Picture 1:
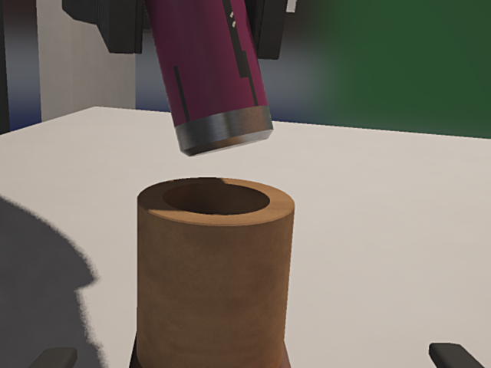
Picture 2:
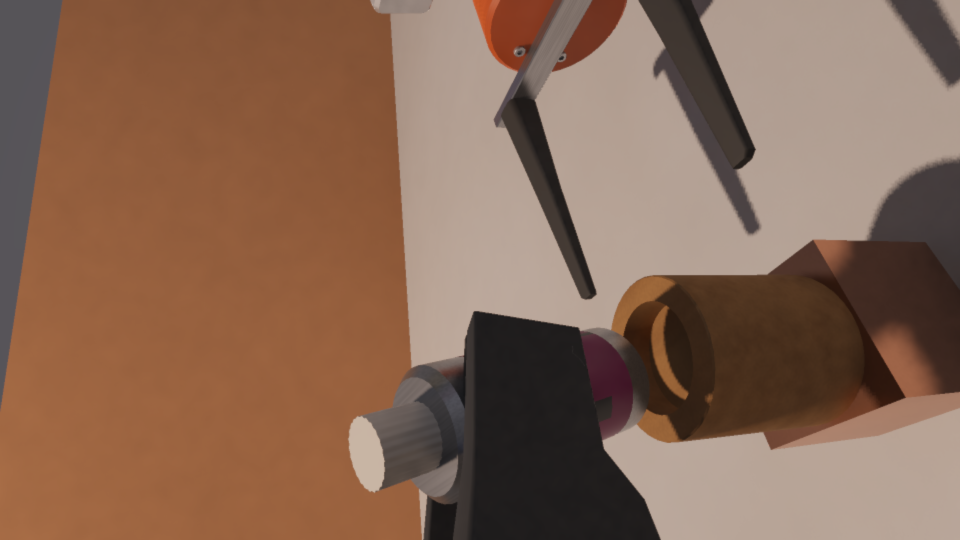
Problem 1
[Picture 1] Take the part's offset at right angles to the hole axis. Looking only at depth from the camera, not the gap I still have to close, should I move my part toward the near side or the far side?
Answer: Toward the near side.
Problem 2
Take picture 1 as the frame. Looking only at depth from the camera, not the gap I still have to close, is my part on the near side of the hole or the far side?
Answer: It's on the far side.
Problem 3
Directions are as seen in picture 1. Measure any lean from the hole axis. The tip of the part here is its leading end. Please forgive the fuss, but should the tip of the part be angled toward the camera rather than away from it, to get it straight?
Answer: No
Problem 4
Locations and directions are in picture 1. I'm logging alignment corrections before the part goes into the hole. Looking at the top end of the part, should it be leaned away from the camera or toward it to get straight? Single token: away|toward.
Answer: toward
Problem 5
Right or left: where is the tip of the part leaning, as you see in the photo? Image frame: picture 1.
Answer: right
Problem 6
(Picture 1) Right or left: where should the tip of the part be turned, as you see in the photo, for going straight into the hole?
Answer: left
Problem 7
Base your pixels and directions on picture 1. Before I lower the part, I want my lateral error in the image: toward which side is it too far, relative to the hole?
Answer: The right.
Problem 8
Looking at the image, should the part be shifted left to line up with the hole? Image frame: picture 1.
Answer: Yes
